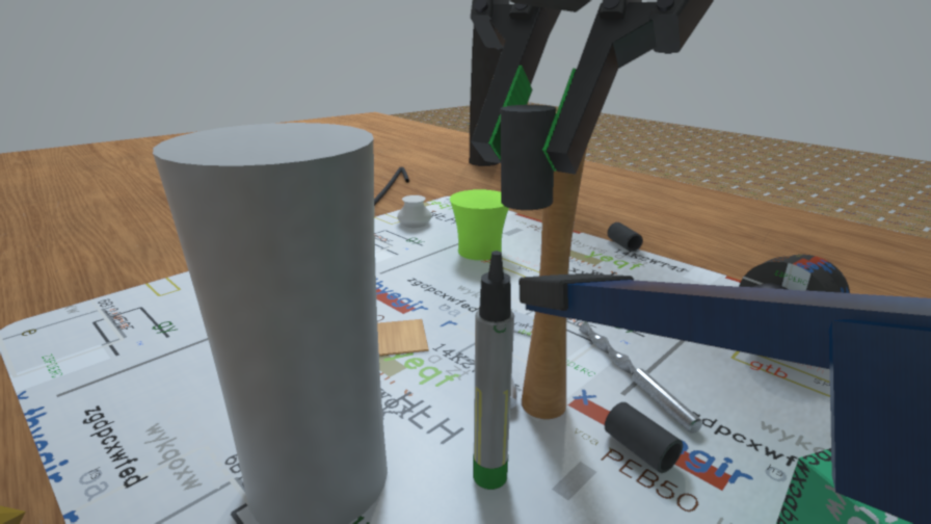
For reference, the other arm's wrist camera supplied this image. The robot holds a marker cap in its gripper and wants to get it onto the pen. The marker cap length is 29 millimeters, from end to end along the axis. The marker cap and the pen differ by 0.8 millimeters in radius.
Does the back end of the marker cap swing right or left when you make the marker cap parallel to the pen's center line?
right
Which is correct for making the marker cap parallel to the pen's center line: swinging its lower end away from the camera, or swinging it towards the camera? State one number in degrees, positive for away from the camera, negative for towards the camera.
1
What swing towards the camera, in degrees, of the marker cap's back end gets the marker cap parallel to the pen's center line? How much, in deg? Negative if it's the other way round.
1
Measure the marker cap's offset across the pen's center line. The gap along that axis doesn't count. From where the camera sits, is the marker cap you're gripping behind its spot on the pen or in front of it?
In front
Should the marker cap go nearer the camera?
No
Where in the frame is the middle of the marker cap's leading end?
[526, 203]
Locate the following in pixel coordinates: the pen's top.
[496, 252]
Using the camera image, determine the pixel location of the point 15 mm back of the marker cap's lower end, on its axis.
[527, 154]
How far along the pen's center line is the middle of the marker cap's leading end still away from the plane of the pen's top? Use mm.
18.4 mm
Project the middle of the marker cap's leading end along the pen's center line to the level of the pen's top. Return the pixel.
[523, 257]
